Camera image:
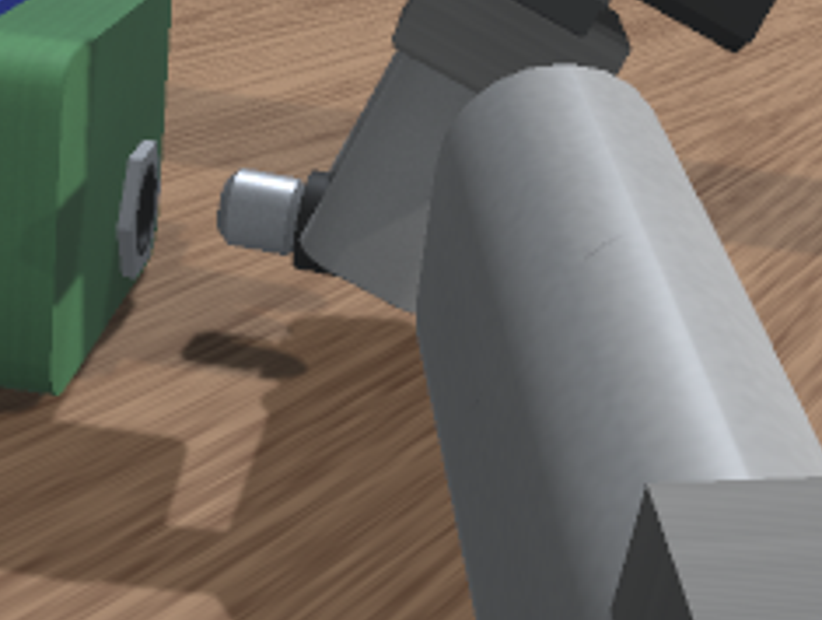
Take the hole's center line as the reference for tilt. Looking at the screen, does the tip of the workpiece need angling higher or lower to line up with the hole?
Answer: Lower

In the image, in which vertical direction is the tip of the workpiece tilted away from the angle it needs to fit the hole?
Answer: Up

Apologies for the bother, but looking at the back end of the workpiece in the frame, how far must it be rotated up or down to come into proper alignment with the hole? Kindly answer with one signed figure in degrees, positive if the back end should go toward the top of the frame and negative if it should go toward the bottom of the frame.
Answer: +4°

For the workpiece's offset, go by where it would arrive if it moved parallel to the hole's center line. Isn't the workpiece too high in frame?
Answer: Yes

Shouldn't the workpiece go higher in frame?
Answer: No

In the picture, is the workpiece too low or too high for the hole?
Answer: It's too high in the picture.
